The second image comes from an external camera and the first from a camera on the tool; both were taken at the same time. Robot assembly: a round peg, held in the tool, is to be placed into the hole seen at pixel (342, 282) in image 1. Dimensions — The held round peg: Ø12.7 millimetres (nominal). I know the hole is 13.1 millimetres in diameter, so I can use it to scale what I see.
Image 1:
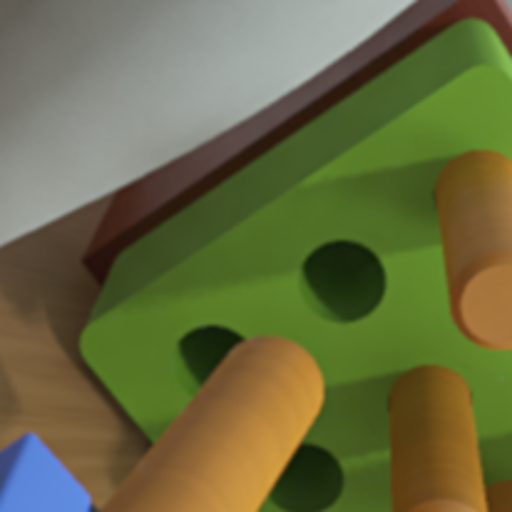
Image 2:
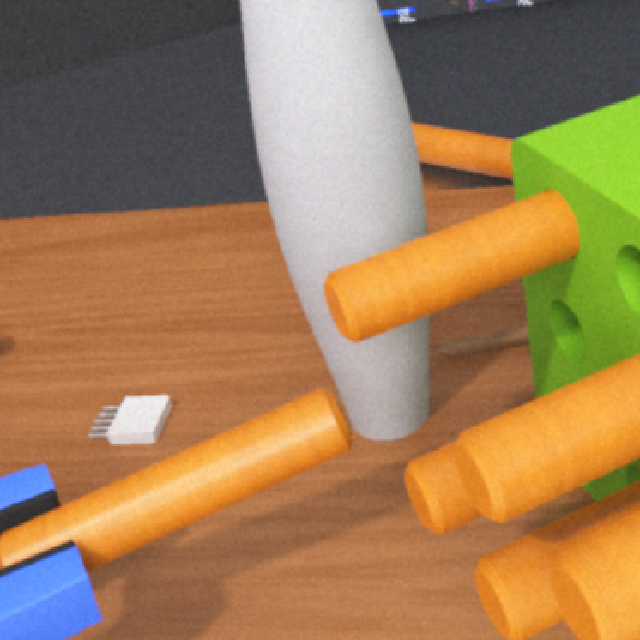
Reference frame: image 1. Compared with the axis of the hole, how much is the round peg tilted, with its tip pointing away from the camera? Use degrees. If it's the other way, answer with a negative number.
0
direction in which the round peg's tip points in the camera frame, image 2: [0.91, -0.41, 0.09]
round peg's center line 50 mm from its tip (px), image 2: (89, 532)
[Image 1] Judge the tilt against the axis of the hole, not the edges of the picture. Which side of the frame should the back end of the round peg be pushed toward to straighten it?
Right
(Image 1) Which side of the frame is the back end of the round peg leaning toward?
Left
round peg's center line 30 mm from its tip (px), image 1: (195, 491)
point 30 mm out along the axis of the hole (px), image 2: (427, 391)
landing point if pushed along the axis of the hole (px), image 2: (548, 329)
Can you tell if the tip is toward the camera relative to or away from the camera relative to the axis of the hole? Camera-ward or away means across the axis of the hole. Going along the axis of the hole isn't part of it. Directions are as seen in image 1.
toward
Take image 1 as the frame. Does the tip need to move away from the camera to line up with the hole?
yes
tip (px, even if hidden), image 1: (275, 381)
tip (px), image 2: (342, 415)
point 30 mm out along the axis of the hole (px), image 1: (338, 363)
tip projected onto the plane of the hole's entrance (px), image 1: (292, 256)
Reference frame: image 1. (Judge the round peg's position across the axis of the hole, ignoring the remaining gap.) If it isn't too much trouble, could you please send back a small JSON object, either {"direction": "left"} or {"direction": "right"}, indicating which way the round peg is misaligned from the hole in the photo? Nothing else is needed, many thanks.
{"direction": "left"}
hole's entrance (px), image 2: (567, 331)
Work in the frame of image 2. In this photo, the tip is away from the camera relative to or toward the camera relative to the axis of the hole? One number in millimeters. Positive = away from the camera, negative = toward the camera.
8.1
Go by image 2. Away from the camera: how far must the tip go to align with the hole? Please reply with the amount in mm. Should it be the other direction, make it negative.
-8.1
